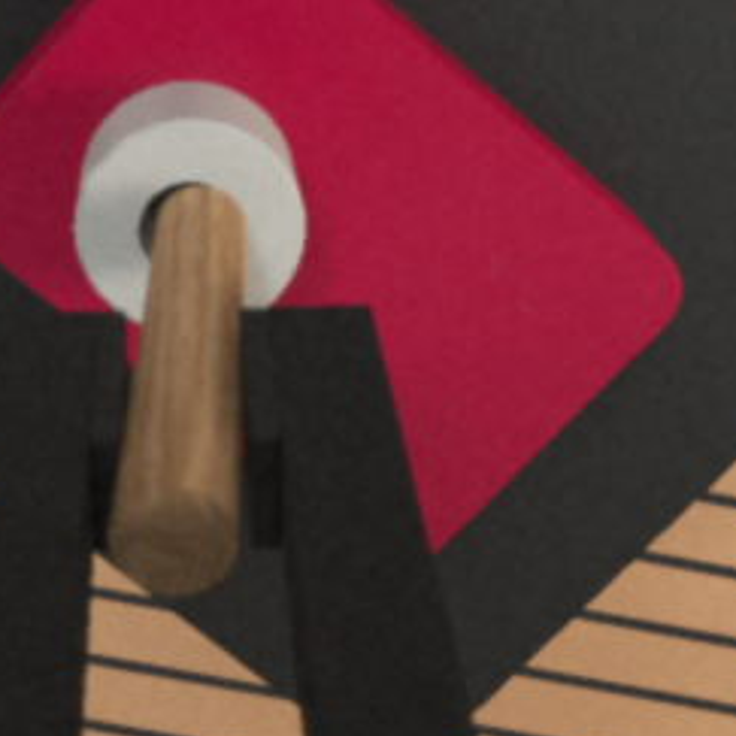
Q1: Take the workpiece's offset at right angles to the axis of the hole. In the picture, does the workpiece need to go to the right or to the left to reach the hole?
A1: It needs to go to the left.

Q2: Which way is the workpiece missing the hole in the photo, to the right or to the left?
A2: It's missing it to the right.

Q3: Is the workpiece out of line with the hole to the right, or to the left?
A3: right

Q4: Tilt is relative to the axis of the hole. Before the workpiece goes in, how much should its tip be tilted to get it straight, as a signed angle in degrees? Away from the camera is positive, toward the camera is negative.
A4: +5°

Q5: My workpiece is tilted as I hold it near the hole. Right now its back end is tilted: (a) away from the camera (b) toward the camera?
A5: a

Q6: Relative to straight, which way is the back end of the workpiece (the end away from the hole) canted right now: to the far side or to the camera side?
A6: Far side

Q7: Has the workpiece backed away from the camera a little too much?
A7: No

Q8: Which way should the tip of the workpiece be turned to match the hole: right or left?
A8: Left
